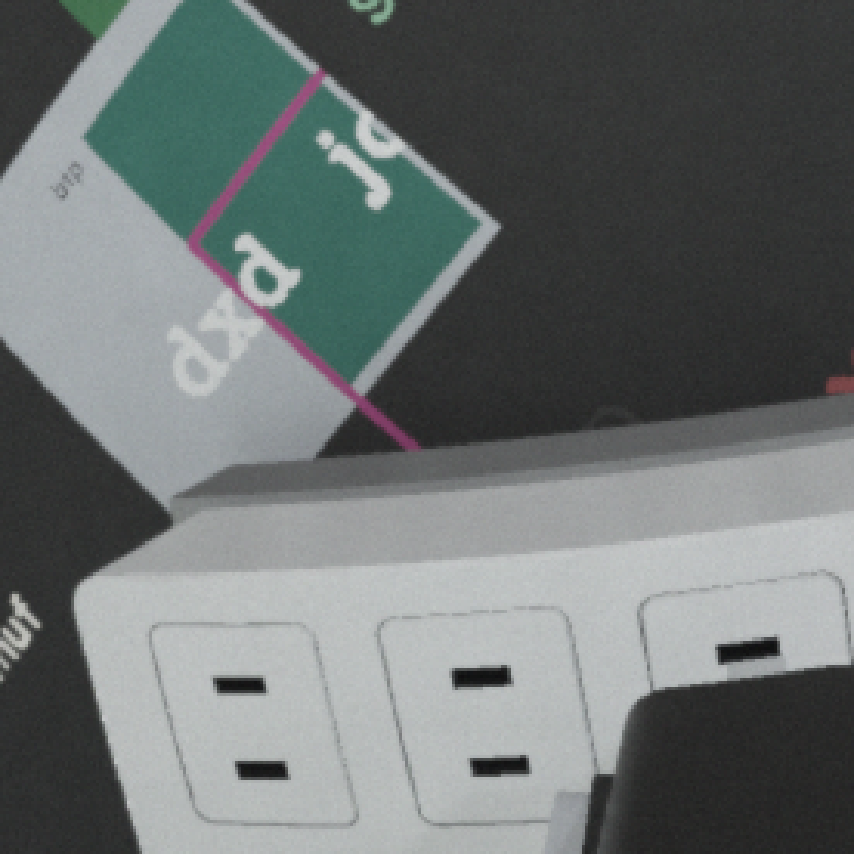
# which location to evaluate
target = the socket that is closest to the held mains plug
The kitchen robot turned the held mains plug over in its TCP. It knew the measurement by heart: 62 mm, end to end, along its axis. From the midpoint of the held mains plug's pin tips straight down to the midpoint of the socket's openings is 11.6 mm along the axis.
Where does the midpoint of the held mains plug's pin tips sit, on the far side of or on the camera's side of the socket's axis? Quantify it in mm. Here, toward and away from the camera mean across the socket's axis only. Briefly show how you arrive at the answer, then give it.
Tip at [764, 714], socket at [755, 697]
Gap along the axis ≈ 11.6 mm
Pushed straight in, it lands at [761, 673]
Its miss has a component of 22.9 px towards the camera
Scale that way ≈ 7.33 px/mm
Offset = 22.9 / 7.33 = 3.1 mm
Answer: Camera's side, 3.1 mm
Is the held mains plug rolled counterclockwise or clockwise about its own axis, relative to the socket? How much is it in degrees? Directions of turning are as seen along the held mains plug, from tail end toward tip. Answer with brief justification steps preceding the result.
Across its tip, its midline runs from [735, 718] to [792, 710]
Matched to the socket, that would run from [735, 718] to [792, 710]
So it's rolled about 0°
Answer: 0 degrees
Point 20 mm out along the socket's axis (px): [758, 774]
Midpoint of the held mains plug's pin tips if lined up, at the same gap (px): [756, 739]
